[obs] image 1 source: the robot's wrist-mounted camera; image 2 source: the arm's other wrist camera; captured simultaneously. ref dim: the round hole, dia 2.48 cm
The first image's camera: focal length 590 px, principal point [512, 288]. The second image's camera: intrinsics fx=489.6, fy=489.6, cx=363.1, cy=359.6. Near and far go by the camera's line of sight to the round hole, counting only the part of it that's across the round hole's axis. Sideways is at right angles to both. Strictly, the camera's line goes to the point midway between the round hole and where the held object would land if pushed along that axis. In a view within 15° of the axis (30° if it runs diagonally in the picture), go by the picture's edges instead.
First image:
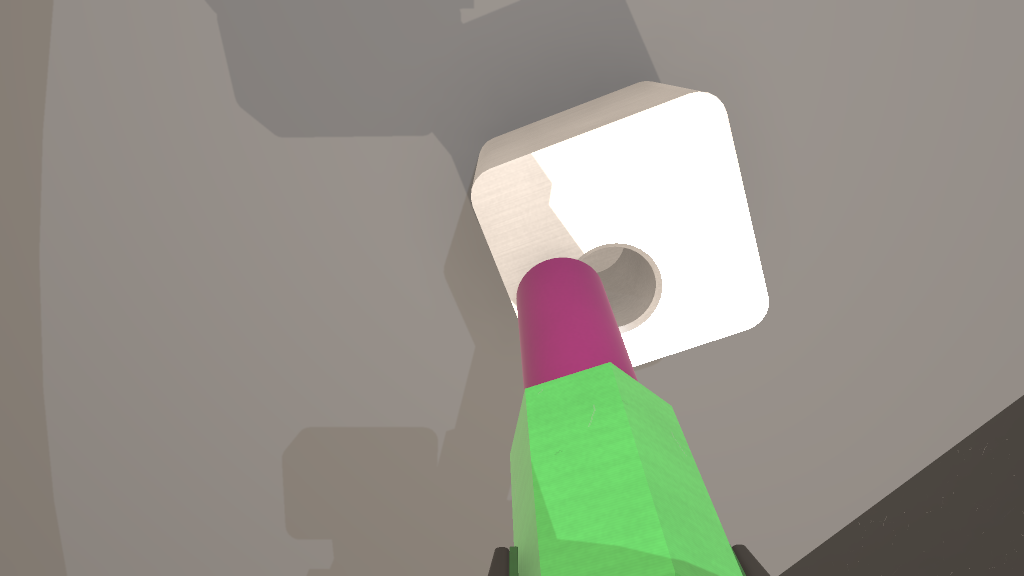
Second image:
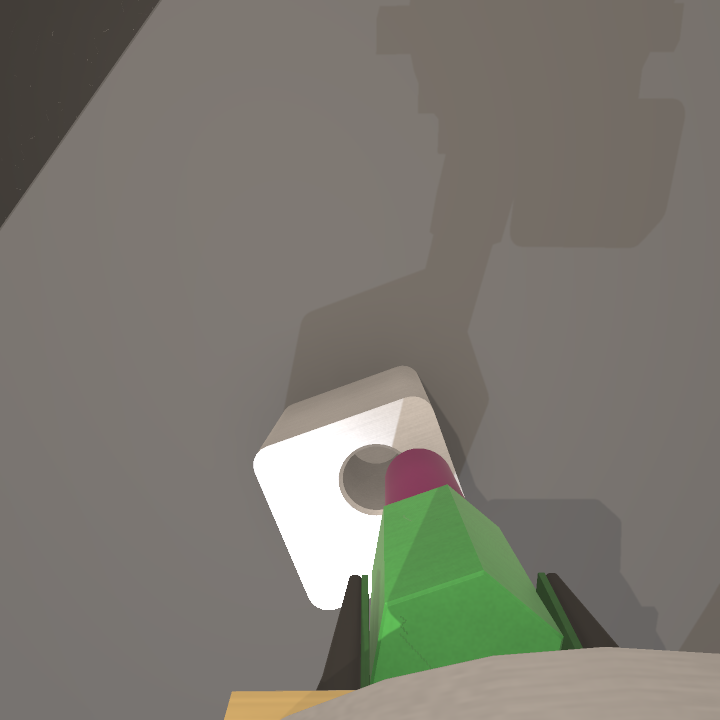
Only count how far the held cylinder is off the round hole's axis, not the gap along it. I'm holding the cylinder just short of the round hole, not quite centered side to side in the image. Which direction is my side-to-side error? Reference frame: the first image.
Leftward.
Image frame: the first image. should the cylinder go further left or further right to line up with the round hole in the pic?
further right
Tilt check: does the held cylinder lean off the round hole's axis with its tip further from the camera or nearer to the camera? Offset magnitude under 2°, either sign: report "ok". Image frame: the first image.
Nearer
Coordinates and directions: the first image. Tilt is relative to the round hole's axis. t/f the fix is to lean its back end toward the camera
true
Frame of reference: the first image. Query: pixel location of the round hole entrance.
[613, 290]
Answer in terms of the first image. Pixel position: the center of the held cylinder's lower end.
[560, 297]
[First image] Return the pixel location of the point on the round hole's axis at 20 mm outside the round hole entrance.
[627, 320]
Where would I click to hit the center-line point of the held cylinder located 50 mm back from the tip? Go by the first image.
[586, 417]
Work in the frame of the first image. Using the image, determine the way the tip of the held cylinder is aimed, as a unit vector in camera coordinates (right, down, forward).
[-0.03, -0.47, 0.88]
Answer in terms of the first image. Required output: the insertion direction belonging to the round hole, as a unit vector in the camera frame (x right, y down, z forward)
[-0.02, -0.37, 0.93]
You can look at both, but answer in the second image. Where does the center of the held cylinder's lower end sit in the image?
[418, 481]
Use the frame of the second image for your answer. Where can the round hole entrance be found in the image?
[376, 480]
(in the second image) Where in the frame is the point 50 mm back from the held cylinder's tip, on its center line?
[433, 542]
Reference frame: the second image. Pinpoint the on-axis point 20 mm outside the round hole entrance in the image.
[376, 506]
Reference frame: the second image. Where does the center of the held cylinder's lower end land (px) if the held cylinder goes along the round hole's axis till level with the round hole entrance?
[418, 478]
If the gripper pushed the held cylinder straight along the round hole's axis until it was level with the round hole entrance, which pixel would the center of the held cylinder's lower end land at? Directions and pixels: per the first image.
[559, 293]
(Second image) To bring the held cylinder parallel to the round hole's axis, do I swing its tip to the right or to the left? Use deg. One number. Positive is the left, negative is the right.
0.3
